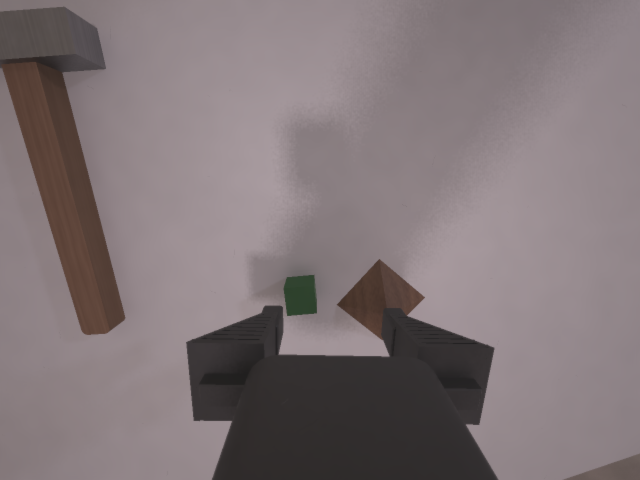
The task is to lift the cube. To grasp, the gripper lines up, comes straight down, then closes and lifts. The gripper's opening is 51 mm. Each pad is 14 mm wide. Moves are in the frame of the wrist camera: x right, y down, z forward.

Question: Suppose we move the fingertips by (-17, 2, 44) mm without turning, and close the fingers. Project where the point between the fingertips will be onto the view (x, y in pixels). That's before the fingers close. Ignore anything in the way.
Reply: (304, 305)

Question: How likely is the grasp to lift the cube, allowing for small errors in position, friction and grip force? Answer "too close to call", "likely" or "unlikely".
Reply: too close to call
